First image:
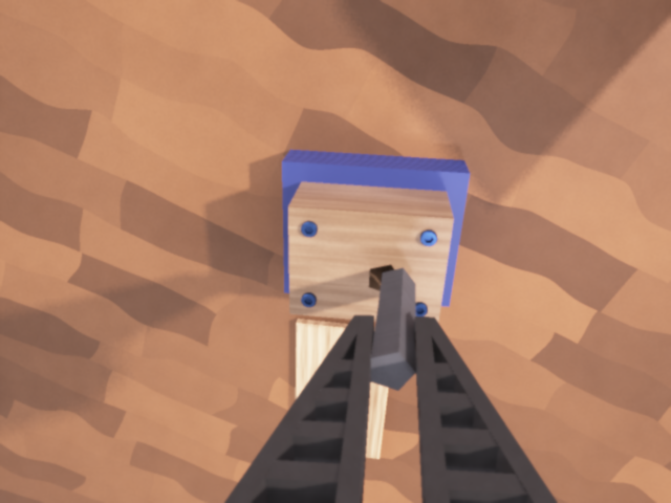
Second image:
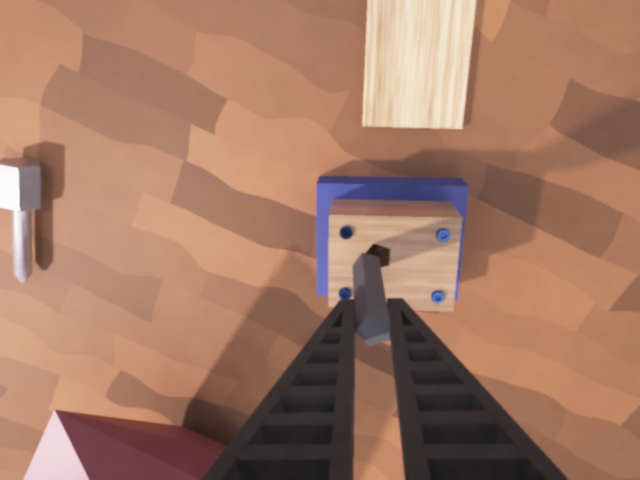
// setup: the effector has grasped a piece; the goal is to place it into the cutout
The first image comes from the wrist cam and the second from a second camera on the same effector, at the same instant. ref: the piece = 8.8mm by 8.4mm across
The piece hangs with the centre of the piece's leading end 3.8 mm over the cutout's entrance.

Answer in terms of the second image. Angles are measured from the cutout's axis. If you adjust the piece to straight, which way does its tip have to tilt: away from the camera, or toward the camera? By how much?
Away from the camera, 3.4 degrees
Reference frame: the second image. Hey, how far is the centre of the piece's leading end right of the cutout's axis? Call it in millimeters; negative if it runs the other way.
-3.5
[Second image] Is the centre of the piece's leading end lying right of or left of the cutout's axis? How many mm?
3.5 mm left
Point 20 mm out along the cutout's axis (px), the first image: (381, 323)
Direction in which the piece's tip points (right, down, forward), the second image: [0.04, -0.37, 0.93]
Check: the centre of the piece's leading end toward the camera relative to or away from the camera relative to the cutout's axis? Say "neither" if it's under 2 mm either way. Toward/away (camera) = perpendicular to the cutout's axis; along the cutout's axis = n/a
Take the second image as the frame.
neither
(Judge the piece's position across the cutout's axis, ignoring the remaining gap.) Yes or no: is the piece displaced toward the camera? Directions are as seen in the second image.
No
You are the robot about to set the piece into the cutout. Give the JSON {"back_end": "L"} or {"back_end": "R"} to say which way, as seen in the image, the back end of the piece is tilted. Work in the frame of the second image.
{"back_end": "R"}
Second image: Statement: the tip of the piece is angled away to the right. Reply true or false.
false
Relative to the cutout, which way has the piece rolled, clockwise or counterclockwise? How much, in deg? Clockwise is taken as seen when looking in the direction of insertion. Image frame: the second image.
4.2° counterclockwise
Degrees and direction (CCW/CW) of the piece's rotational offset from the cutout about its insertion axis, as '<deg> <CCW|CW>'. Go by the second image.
4.2 CCW
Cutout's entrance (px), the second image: (377, 256)
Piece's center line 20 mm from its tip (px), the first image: (394, 324)
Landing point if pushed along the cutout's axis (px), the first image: (397, 275)
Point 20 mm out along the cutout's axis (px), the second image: (380, 283)
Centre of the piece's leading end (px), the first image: (397, 283)
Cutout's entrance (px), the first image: (384, 279)
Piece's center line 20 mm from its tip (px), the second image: (370, 296)
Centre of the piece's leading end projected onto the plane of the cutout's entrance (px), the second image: (367, 260)
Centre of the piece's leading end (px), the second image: (367, 265)
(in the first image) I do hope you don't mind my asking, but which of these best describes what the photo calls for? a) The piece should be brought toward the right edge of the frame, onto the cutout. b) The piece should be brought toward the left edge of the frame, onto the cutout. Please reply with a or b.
b
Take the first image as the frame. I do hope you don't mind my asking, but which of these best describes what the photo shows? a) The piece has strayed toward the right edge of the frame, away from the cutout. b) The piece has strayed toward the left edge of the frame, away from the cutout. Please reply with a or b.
a
